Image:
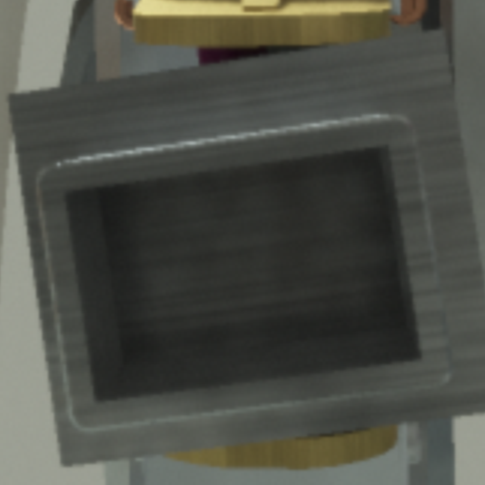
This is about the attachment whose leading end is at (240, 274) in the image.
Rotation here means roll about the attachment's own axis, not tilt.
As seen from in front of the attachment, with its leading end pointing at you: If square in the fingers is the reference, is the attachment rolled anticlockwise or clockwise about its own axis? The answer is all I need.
Anticlockwise
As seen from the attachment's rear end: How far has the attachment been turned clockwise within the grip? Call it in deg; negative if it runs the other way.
8
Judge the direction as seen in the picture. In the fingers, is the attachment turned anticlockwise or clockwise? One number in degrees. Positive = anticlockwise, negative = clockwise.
8
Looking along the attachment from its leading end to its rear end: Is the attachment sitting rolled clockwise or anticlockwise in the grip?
Anticlockwise
